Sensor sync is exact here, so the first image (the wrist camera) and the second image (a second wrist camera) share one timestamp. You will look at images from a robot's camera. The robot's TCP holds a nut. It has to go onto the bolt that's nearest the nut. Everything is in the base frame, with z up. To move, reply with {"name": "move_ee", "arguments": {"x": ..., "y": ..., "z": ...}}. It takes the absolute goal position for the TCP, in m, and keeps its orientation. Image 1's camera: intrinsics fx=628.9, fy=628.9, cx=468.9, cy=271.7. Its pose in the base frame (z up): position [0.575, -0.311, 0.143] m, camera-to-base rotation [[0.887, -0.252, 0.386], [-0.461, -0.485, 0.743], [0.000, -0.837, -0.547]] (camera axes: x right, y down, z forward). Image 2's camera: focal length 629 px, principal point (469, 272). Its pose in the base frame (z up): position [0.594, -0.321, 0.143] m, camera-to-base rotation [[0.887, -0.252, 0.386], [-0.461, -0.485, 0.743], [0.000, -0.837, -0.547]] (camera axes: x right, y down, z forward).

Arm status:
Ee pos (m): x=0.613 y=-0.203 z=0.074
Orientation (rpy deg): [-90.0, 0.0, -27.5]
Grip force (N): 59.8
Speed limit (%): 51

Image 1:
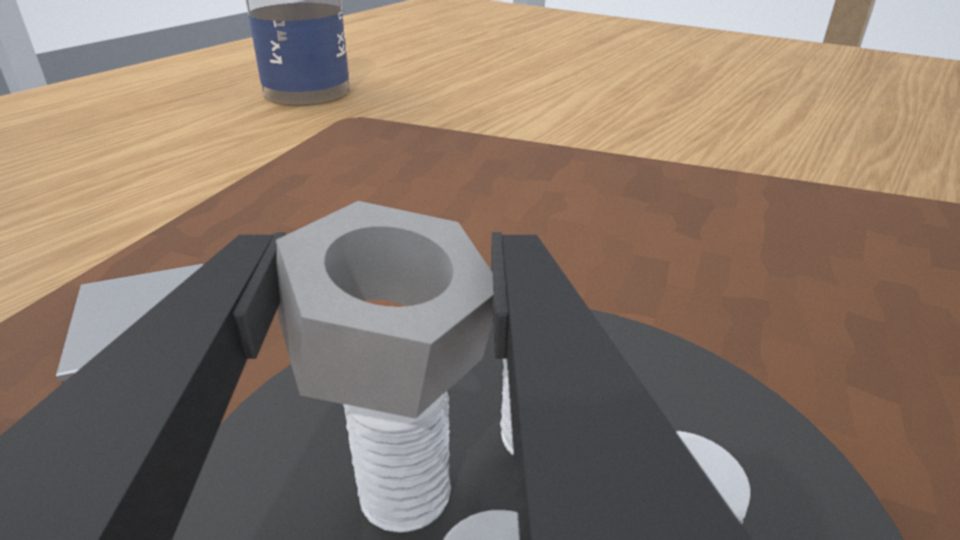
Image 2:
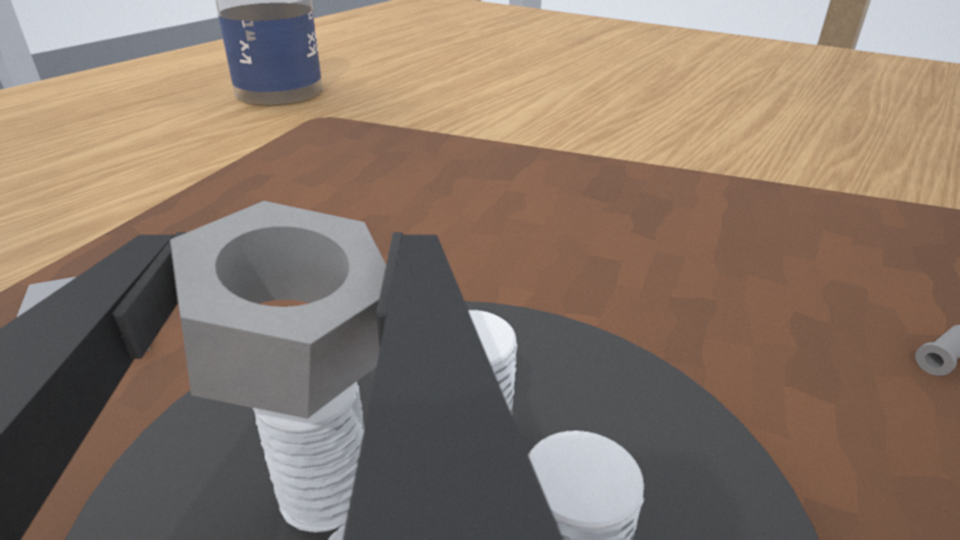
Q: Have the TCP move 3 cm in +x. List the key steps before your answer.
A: Now at x=0.613 y=-0.203 z=0.074
Move by x=0.030 y=0.000 z=0.000
x: 0.613 + 0.030 = 0.643
y: -0.203 + 0.000 = -0.203
z: 0.074 + 0.000 = 0.074
Answer: {"name": "move_ee", "arguments": {"x": 0.643, "y": -0.203, "z": 0.074}}
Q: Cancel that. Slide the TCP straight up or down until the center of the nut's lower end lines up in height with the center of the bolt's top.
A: {"name": "move_ee", "arguments": {"x": 0.613, "y": -0.203, "z": 0.059}}
